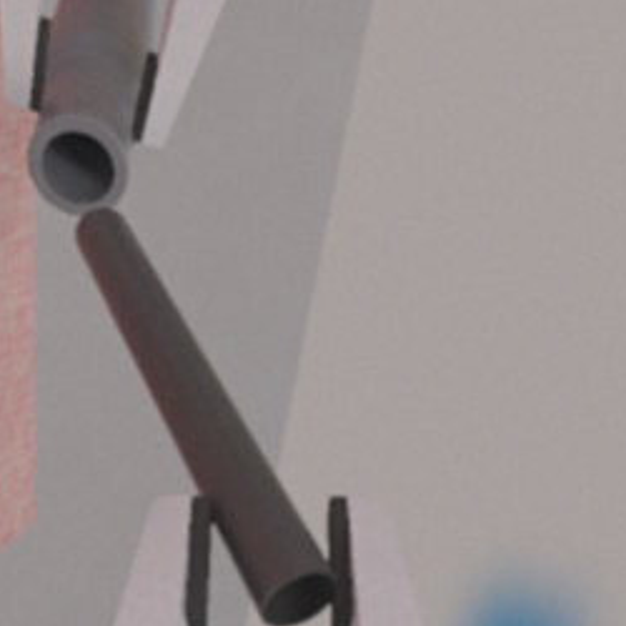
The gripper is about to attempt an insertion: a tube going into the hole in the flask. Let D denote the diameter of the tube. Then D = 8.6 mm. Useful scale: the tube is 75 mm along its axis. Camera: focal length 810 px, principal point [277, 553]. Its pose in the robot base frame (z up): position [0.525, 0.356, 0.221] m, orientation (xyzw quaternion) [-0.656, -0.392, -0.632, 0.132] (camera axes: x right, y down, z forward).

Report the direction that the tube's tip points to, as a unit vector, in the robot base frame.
[-0.01, 0.73, -0.69]
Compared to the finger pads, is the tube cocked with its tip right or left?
left
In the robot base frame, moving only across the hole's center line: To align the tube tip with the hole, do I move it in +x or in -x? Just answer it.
+x
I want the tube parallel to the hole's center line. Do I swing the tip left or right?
right
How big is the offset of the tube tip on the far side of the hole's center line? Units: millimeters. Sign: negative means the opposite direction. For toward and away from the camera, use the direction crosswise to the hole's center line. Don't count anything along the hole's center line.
-1.8
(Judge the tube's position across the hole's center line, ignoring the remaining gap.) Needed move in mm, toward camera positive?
-1.8 mm
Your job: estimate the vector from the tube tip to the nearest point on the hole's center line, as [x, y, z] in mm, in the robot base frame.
[0.6, -2.4, -5.1]
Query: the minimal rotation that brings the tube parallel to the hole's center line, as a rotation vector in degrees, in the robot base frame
[18, 0, -1]
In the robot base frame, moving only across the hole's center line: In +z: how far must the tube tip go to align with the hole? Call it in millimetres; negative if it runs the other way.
-5.1
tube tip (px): [102, 234]
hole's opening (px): [78, 168]
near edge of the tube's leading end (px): [107, 207]
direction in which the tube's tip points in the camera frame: [-0.39, -0.71, 0.59]
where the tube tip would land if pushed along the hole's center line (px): [111, 167]
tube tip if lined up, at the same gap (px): [65, 236]
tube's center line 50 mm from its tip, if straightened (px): [75, 443]
